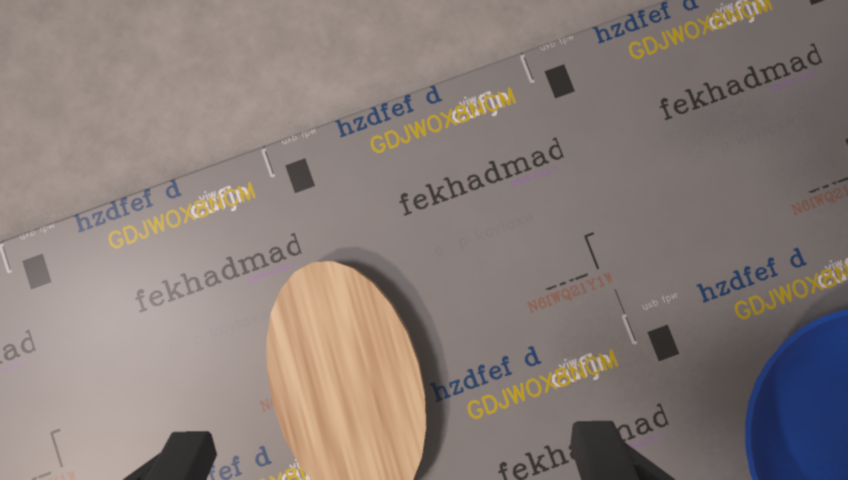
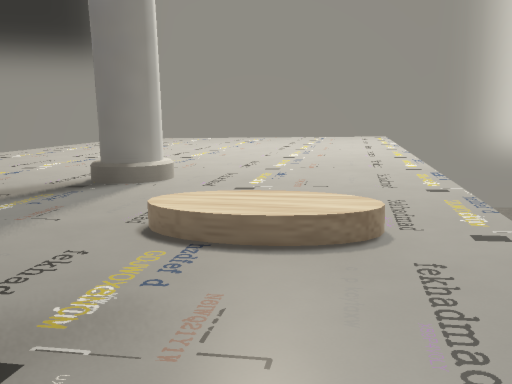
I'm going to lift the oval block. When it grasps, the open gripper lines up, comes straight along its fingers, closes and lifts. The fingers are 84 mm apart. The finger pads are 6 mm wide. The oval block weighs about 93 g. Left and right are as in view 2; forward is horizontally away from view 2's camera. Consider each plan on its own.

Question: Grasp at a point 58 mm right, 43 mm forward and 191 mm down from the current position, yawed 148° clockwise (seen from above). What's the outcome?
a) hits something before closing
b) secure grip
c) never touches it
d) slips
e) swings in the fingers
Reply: d

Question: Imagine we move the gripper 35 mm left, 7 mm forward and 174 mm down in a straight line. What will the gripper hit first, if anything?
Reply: Nothing

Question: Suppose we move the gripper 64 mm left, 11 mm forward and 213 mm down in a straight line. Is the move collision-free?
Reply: No.
